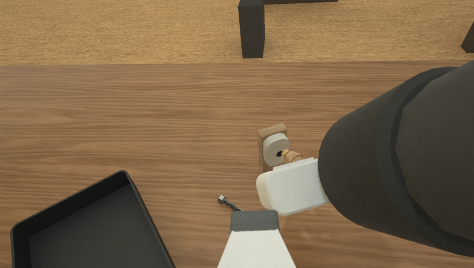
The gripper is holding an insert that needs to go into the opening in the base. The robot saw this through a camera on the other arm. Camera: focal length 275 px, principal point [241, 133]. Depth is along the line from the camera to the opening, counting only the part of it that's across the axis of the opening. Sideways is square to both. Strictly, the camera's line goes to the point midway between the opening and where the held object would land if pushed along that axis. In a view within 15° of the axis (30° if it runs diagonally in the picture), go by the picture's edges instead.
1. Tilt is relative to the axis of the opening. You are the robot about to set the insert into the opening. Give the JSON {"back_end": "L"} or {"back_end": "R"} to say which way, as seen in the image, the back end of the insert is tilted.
{"back_end": "R"}

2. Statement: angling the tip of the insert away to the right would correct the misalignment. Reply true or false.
true

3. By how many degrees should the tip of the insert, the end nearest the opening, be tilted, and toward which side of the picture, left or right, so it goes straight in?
14.0° to the right

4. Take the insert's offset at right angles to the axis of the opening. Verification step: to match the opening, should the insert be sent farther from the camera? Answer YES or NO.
YES

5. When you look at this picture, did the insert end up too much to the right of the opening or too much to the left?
right
